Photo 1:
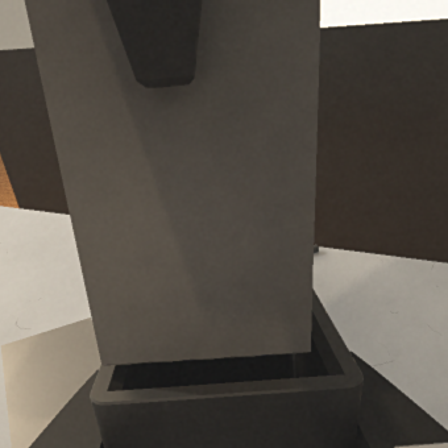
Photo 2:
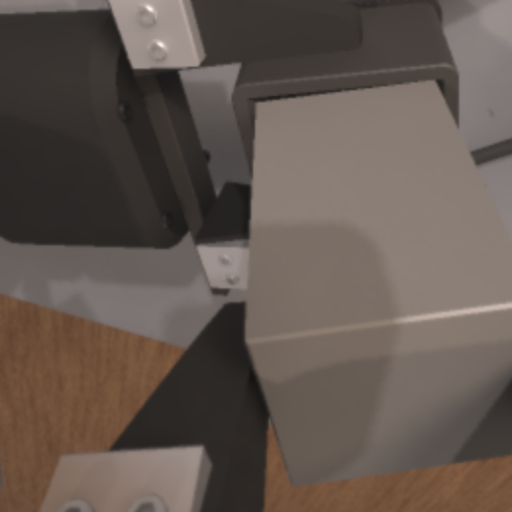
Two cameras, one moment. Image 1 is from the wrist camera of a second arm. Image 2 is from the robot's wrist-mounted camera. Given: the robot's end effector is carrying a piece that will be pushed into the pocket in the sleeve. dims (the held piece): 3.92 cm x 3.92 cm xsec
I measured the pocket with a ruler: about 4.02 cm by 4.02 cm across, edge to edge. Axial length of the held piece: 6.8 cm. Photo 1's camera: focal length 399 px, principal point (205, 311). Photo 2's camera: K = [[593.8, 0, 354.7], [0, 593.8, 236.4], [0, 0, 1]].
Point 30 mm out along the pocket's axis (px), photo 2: (357, 253)
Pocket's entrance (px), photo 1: (220, 323)
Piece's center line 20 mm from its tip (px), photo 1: (198, 231)
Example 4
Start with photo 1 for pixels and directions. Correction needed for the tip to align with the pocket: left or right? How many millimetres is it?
Right, 3.1 mm
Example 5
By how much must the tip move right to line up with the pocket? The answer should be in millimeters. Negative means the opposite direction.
3.1
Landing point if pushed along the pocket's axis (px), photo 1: (206, 324)
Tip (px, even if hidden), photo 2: (353, 165)
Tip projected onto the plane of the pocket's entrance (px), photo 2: (353, 161)
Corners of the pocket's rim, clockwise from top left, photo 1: (145, 293), (289, 281), (331, 368), (119, 384)
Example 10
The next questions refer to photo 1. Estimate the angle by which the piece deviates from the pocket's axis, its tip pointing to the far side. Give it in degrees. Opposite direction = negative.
-5
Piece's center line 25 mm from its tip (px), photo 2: (366, 231)
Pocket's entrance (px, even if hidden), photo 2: (354, 172)
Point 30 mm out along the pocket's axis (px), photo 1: (209, 192)
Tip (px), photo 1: (206, 317)
